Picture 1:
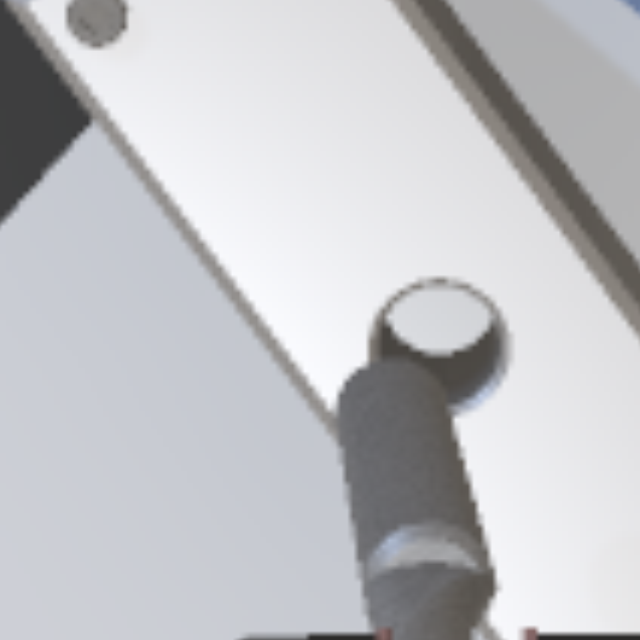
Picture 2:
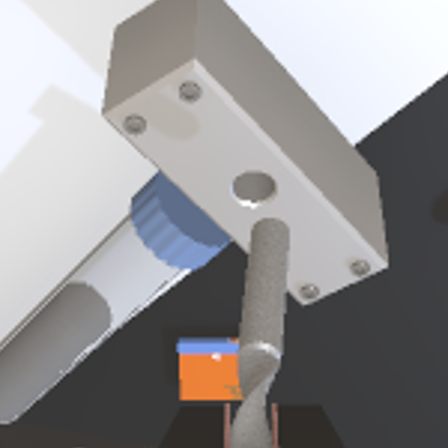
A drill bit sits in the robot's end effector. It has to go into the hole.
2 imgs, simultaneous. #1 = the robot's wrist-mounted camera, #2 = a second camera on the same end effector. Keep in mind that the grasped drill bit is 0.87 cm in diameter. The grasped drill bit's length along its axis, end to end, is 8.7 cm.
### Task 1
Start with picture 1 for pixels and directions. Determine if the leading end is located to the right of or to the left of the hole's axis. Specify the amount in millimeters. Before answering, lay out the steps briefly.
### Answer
Leading end at (391, 409), hole at (439, 348)
Gap along the axis ≈ 15.0 mm
Pushed straight in, it lands at (393, 367)
Its miss has a component of 45.4 px to the left
Scale that way ≈ 12.37 px/mm
Offset = 45.4 / 12.37 = 3.7 mm
Answer: 3.7 mm left
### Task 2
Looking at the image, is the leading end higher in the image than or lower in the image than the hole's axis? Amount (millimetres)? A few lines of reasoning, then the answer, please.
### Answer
Leading end at (391, 409), hole at (439, 348)
Gap along the axis ≈ 15.0 mm
Pushed straight in, it lands at (393, 367)
Its miss has a component of 19.5 px toward the bottom of the picture
Scale that way ≈ 12.12 px/mm
Offset = 19.5 / 12.12 = 1.6 mm
Answer: 1.6 mm lower
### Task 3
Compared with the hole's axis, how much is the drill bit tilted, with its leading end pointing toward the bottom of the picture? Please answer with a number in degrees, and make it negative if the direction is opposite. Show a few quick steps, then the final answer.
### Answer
Leading end at (391, 409)
30 mm back along its center line: (419, 542)
If it were straight, that would be at (383, 509)
The difference has a component of 33.6 px toward the bottom of the picture
At about 14.42 px/mm, that's 33.6 / 14.42 = 2.3 mm
Its rear end leans asin(2.3 / 30) = 4° that way, so its leading end points toward the top of the picture
Answer: -4
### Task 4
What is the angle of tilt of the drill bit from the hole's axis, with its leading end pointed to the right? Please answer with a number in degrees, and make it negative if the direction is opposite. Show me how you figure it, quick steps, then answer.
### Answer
Leading end at (391, 409)
30 mm back along its center line: (419, 542)
If it were straight, that would be at (383, 509)
The difference has a component of 35.9 px to the right
At about 14.84 px/mm, that's 35.9 / 14.84 = 2.4 mm
Its rear end leans asin(2.4 / 30) = 5° that way, so its leading end points to the left
Answer: -5
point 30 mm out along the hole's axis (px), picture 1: (438, 434)
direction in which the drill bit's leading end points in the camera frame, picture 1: [-0.06, -0.23, 0.97]
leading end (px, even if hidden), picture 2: (270, 230)
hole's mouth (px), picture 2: (253, 189)
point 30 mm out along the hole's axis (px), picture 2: (255, 285)
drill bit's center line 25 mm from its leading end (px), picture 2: (263, 309)
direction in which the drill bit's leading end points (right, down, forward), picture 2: [0.09, -0.68, 0.73]
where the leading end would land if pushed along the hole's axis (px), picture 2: (269, 184)
